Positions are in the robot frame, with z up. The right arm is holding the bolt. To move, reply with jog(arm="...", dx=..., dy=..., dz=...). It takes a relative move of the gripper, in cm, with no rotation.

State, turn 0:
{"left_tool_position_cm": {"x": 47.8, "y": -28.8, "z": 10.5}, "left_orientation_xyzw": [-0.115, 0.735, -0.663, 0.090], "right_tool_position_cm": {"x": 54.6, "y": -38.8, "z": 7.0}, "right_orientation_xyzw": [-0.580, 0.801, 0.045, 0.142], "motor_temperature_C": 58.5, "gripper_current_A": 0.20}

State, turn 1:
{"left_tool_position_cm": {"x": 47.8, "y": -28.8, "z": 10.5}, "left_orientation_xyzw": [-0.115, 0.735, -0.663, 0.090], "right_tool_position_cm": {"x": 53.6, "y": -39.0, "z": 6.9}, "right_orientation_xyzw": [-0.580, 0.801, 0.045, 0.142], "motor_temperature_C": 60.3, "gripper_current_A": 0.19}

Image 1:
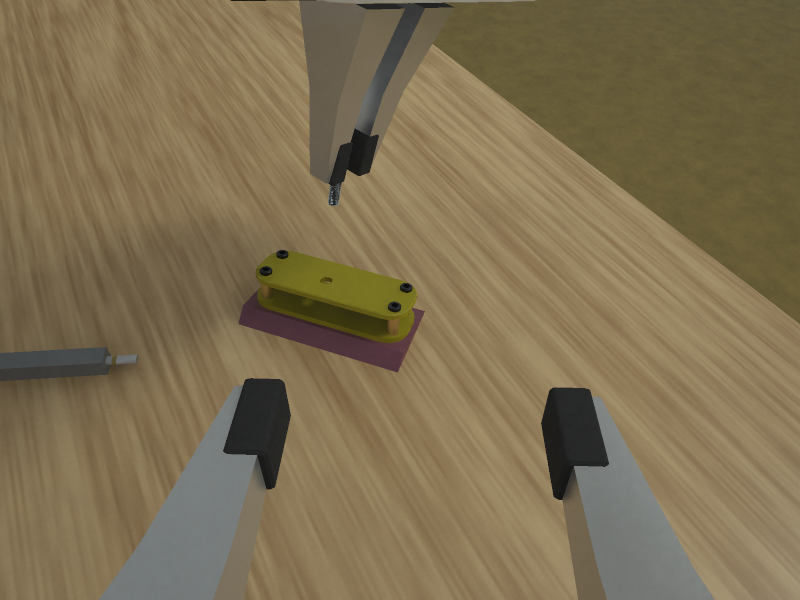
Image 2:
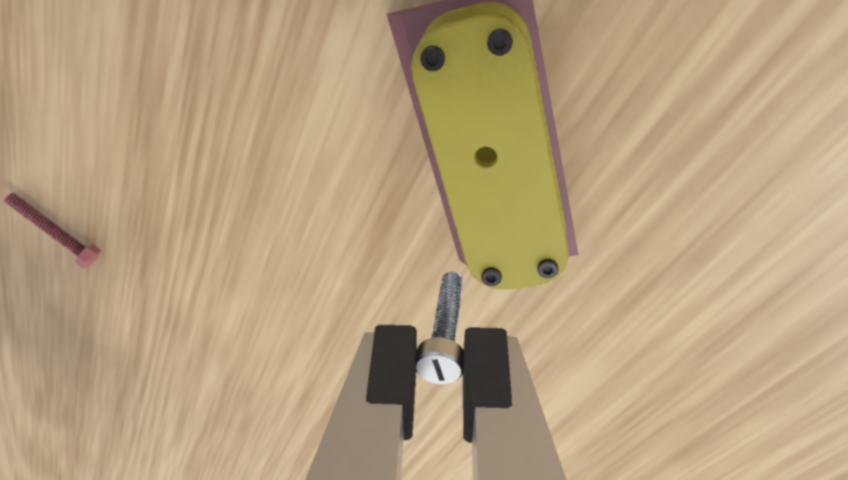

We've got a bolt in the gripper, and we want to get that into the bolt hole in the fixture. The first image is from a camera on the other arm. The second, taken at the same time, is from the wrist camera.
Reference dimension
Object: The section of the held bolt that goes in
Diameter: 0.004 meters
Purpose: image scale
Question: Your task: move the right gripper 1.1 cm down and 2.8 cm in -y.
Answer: jog(arm="right", dx=0.0, dy=-2.8, dz=-1.1)
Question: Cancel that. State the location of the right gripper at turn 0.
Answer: {"x": 54.6, "y": -38.8, "z": 7.0}
